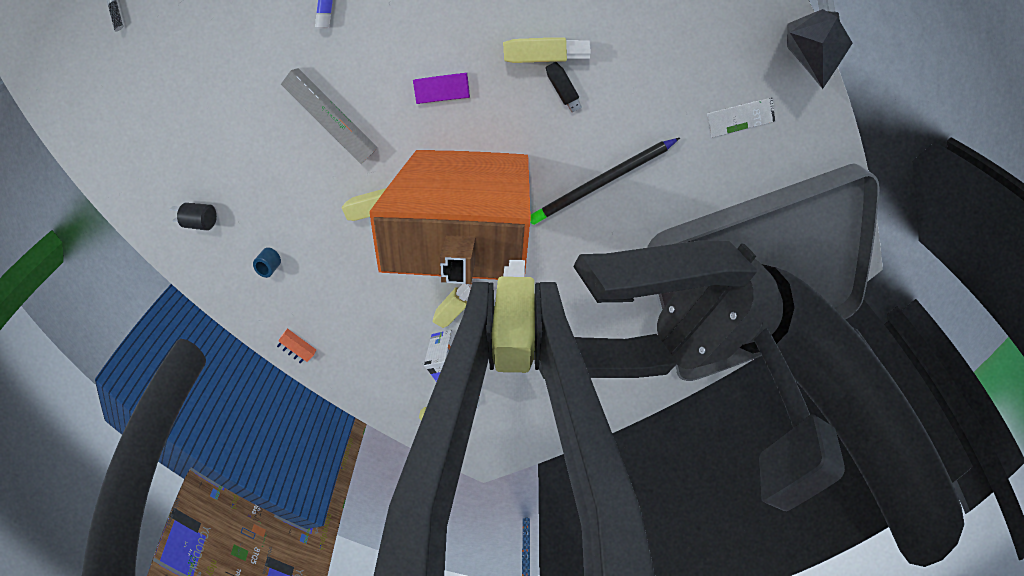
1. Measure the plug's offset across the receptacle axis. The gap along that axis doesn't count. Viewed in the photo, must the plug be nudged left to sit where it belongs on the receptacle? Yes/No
Yes
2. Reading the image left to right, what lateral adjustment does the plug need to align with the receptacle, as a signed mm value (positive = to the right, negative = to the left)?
-27 mm
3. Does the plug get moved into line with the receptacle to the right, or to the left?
left
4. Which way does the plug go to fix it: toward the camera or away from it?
Away from the camera, 7 mm.
